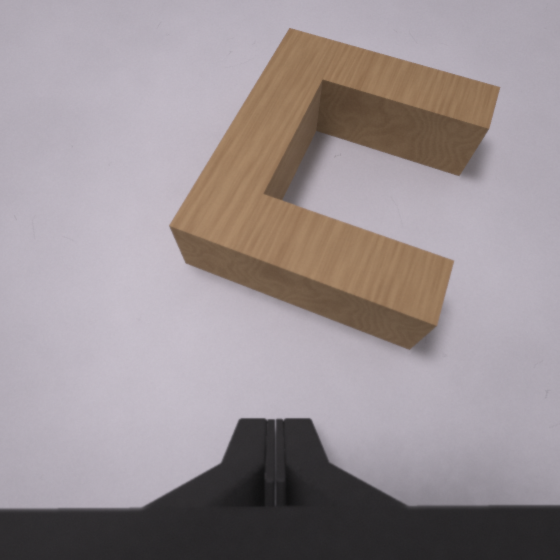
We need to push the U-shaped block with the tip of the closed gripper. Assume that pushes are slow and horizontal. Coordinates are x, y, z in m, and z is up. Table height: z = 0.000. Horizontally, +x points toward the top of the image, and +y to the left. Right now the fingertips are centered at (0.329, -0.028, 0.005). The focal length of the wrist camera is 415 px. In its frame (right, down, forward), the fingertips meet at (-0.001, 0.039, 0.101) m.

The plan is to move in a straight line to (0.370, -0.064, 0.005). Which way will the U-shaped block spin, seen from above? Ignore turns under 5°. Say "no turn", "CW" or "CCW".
CCW

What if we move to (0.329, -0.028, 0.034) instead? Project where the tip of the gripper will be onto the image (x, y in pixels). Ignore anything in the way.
(275, 429)
